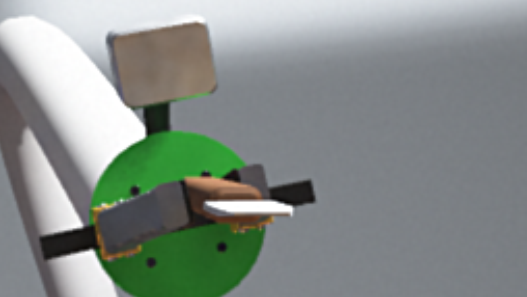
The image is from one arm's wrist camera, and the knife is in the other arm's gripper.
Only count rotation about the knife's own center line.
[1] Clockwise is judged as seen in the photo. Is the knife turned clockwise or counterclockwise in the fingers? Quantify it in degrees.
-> Clockwise, 11°

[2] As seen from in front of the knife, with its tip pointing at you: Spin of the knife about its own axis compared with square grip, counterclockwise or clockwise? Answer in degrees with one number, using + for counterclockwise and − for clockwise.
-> -11
